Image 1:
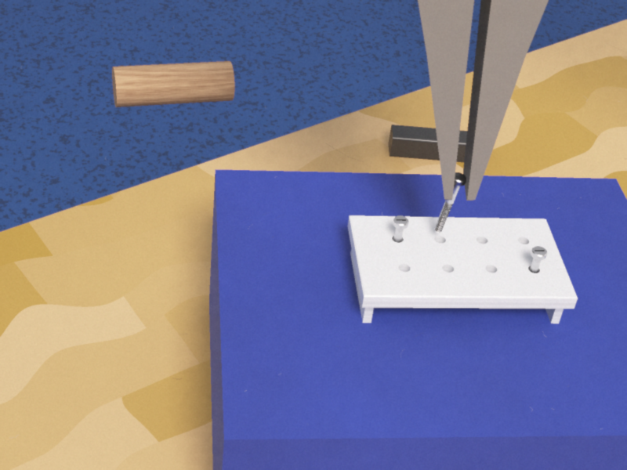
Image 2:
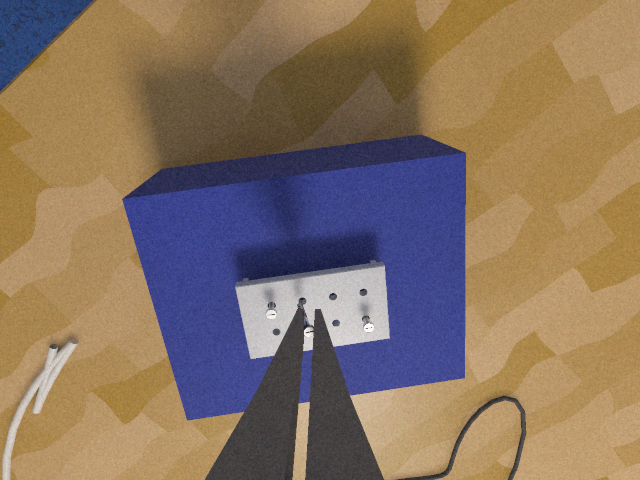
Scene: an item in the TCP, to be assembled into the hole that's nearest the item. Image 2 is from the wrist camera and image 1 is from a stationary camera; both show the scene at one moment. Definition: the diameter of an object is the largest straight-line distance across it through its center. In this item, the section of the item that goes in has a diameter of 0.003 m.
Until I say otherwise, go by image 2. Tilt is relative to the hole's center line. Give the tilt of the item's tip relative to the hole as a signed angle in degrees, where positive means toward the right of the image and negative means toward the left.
-8°

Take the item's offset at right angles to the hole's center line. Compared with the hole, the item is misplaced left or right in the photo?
Left

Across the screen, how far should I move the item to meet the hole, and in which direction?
1.5 mm to the right
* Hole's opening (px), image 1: (440, 239)
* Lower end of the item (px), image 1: (438, 230)
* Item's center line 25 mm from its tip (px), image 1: (459, 177)
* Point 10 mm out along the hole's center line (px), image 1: (444, 218)
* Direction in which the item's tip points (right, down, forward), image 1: [-0.23, 0.75, 0.63]
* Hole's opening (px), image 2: (302, 301)
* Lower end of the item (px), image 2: (299, 305)
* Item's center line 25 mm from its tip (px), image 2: (309, 331)
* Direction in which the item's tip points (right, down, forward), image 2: [-0.21, -0.35, 0.91]
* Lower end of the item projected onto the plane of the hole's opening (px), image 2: (299, 301)
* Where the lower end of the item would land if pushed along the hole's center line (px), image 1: (436, 238)

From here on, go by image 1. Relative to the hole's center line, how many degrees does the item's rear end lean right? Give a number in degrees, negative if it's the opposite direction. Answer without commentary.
8
